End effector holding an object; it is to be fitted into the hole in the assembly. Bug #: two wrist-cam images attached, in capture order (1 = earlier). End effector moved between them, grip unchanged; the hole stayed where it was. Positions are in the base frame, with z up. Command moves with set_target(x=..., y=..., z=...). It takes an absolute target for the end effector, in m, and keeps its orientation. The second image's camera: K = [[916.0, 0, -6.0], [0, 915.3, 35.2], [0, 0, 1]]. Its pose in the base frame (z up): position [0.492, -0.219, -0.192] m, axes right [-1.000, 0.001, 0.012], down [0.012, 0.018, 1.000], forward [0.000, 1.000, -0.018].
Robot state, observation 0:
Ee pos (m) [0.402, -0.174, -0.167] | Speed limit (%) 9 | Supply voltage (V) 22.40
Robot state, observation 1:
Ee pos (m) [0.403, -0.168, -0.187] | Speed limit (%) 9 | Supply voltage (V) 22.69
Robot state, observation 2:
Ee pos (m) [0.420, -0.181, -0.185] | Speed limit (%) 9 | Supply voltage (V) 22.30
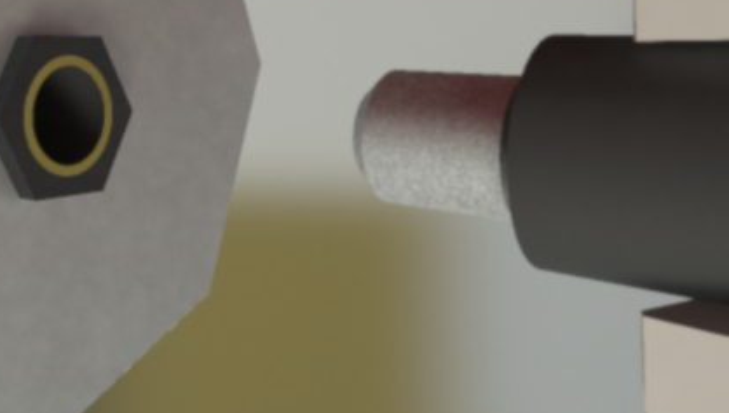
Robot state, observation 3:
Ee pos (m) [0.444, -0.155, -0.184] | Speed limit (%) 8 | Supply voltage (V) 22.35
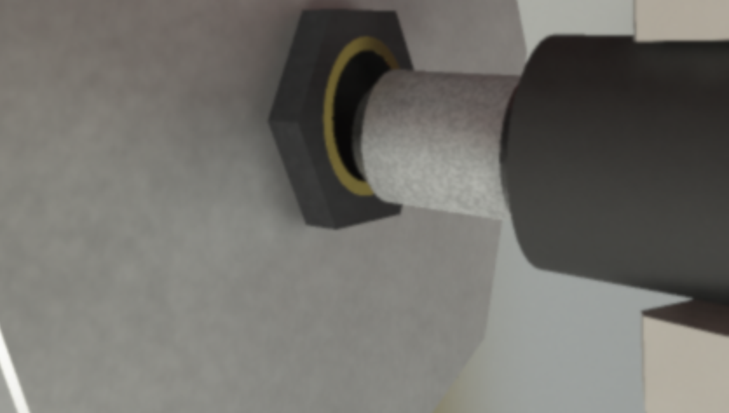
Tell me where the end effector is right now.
[0.444, -0.155, -0.184]
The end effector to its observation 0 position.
set_target(x=0.402, y=-0.174, z=-0.167)
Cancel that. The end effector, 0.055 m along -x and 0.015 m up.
set_target(x=0.389, y=-0.155, z=-0.169)
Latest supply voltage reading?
22.35 V
